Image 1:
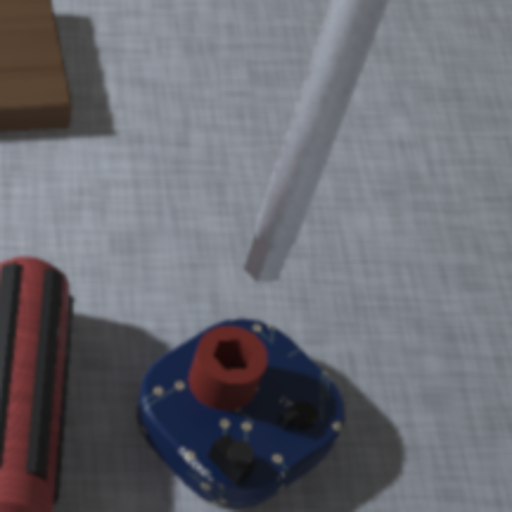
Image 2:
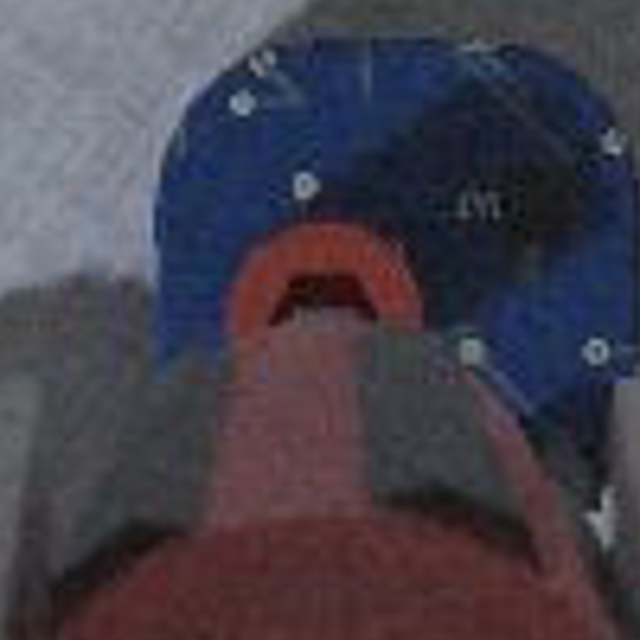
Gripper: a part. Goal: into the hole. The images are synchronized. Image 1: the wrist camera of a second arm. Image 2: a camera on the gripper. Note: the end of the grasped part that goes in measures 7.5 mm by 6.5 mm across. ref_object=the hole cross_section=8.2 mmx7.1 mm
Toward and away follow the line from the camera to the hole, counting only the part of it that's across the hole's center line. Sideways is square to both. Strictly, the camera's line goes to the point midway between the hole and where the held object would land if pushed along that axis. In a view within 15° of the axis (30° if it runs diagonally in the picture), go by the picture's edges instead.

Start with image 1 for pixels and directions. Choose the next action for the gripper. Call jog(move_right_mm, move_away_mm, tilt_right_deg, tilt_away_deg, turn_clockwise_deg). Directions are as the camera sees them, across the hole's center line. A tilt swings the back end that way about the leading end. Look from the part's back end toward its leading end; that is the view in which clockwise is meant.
jog(0.0, 0.1, 0, 0, 0)
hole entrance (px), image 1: (232, 354)
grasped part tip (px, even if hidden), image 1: (263, 269)
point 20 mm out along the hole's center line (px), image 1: (254, 293)
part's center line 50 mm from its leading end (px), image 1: (341, 50)
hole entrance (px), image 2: (324, 320)
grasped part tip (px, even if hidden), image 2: (326, 359)
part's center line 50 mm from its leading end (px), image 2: (327, 460)
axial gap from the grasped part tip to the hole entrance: 27 mm
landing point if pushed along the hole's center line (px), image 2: (325, 322)
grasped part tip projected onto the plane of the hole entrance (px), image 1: (232, 354)
